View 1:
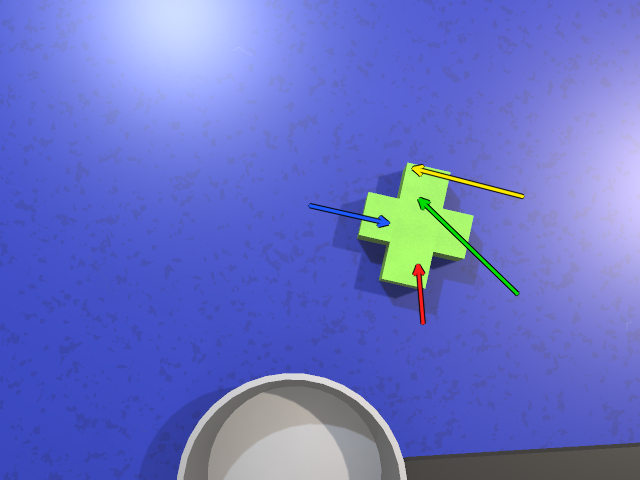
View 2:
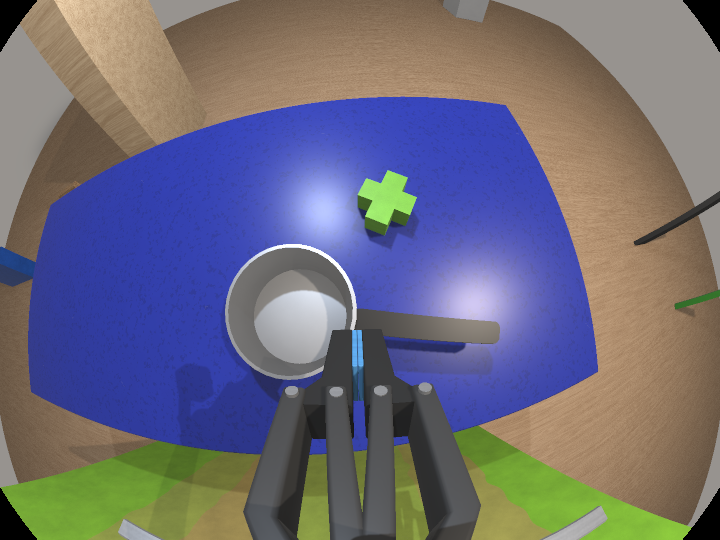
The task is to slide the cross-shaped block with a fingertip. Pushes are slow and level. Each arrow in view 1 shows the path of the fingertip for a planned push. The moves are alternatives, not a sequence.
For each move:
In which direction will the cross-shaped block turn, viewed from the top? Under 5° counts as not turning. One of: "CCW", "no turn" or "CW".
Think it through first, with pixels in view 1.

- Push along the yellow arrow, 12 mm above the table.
Center of mass: (413, 227)
Path: (522, 196) to (413, 168)
Looking along the push, its line passes 35 mm right of the center of mass.
Pushing on the right turns it counterclockwise.
Answer: CCW

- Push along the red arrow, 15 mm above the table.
Center of mass: (413, 227)
Path: (423, 323) to (418, 265)
Looking along the push, its line passes 1 mm right of the center of mass.
That leaves almost no lever to turn it.
Answer: no turn
